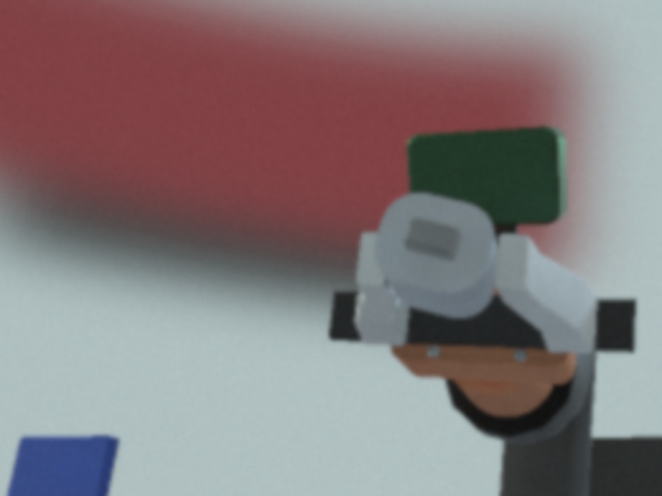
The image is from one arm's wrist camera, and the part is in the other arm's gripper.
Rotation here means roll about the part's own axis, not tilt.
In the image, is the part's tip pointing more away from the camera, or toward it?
Toward

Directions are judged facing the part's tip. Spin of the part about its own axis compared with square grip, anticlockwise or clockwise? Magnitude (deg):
Clockwise, 12°

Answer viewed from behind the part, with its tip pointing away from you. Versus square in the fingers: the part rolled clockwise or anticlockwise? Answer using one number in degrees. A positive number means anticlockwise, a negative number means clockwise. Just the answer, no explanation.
12

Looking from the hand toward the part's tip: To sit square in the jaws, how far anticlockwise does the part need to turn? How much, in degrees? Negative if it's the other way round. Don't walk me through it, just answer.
-12

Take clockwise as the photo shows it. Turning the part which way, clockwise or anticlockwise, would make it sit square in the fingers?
Anticlockwise
